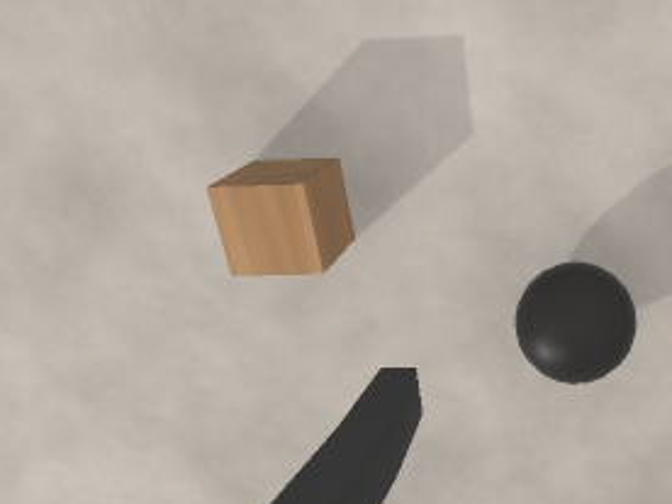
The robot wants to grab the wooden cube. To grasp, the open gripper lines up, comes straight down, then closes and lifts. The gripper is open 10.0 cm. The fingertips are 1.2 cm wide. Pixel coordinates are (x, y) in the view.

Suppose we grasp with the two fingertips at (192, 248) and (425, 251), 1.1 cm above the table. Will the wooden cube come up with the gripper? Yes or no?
Yes
